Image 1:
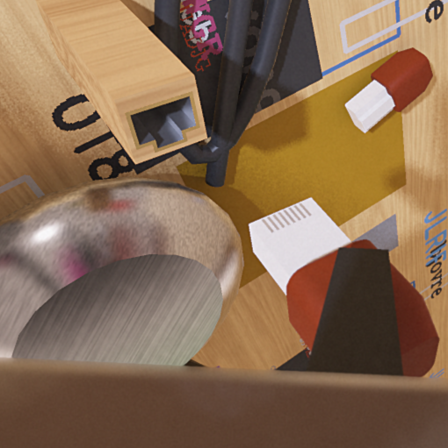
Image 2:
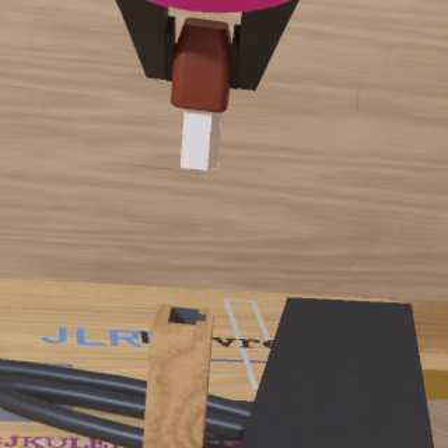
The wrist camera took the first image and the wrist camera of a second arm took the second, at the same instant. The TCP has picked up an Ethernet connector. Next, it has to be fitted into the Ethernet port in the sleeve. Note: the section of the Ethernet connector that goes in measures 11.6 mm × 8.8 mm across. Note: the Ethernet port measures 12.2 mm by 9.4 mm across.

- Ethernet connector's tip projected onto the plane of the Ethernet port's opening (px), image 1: (183,113)
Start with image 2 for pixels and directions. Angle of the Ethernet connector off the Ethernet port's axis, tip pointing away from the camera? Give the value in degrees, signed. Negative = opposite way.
2
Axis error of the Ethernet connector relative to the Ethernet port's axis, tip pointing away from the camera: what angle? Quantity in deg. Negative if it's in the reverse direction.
2
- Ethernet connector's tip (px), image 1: (281,223)
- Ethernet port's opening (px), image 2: (183,315)
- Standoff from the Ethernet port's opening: 39.0 mm
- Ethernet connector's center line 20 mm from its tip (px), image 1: (346,302)
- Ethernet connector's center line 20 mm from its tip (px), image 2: (201,83)
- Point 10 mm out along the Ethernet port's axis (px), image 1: (185,145)
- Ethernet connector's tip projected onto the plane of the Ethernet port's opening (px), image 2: (184,310)
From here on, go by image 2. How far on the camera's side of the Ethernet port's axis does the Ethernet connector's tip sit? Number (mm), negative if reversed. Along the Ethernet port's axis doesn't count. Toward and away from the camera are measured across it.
-4.1
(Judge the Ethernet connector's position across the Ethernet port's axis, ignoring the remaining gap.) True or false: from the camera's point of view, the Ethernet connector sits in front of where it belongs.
False
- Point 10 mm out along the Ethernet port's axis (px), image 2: (186,279)
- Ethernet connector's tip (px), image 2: (195,163)
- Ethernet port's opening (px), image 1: (164,120)
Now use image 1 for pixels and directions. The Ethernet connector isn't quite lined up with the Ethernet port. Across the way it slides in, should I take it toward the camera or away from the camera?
toward
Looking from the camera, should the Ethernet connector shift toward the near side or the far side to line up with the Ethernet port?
Near side
